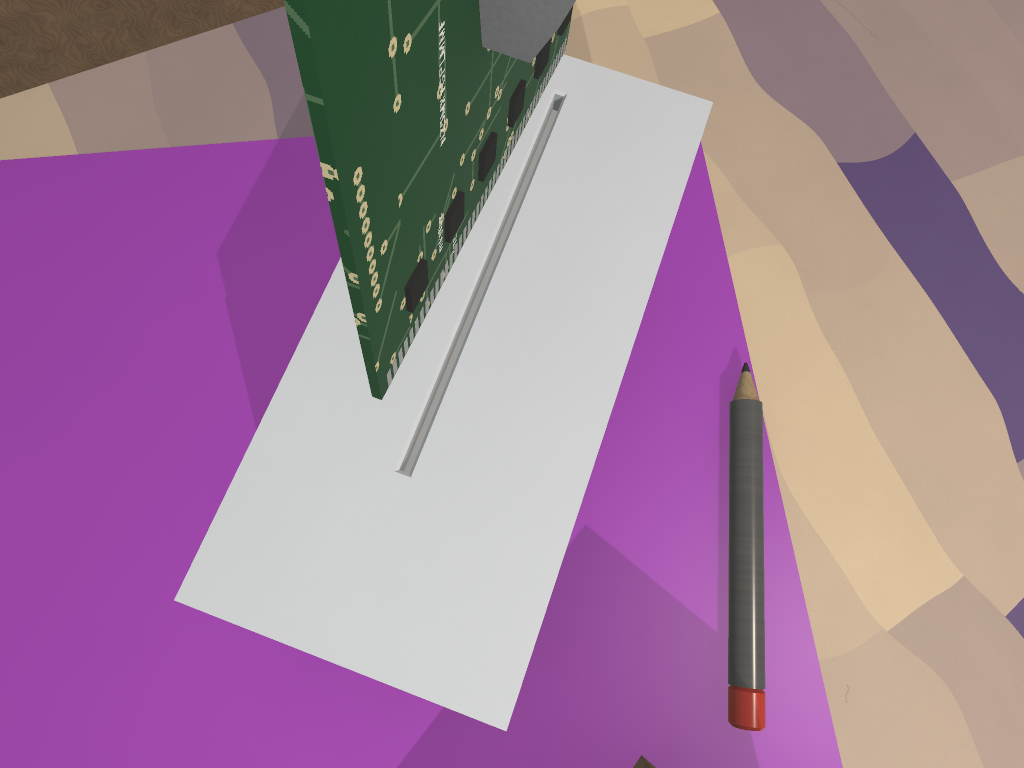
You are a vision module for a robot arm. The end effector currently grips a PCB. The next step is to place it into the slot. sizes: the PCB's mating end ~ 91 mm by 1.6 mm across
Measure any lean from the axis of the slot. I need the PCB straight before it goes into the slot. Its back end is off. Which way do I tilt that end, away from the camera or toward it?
Toward the camera.
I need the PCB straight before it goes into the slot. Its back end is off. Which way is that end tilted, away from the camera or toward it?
Away from the camera.
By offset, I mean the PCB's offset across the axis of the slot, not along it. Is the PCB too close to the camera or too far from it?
Too far
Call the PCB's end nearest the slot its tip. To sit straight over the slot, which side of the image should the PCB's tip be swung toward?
Right
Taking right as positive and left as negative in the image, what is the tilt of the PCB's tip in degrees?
-3°
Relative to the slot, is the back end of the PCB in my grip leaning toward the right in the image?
Yes
